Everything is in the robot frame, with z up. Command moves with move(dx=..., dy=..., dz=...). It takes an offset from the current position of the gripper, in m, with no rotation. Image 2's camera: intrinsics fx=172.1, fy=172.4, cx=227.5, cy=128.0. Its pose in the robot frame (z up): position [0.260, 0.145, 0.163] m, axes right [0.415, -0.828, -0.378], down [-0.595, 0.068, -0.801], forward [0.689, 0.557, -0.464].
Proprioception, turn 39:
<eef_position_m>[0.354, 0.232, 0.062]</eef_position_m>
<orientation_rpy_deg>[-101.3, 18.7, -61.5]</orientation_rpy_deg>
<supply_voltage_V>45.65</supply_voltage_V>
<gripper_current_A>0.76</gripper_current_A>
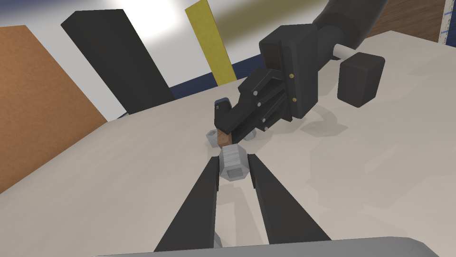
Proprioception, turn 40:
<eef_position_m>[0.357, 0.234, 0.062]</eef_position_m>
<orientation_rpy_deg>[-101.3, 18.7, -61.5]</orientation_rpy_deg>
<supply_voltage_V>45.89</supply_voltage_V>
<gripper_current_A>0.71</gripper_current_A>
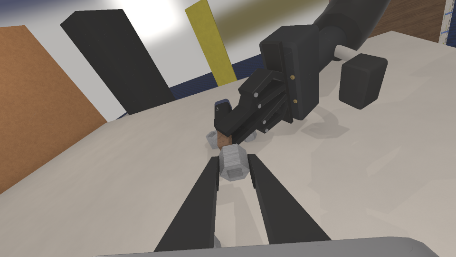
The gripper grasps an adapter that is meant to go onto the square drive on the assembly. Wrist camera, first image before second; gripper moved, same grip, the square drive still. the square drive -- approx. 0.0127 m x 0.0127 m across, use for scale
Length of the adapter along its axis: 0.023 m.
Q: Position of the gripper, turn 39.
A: [0.354, 0.232, 0.062]
